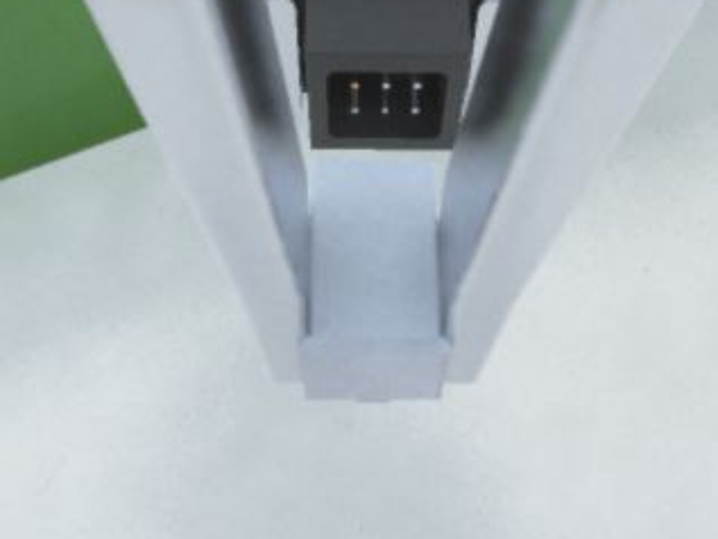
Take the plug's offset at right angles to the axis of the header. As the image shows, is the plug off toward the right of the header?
No
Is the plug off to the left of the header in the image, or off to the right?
It's off to the left.
